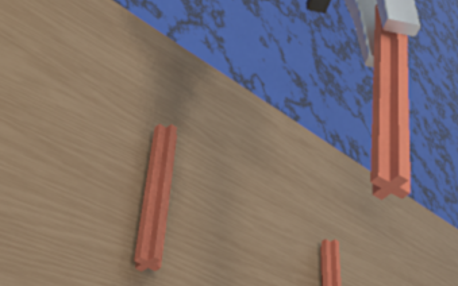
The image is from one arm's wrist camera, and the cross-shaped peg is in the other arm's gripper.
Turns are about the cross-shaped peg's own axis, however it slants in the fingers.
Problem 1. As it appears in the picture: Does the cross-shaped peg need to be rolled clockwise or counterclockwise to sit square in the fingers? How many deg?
Counterclockwise, 18°

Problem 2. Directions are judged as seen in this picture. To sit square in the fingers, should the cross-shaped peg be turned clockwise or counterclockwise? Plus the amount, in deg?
Counterclockwise, 18°
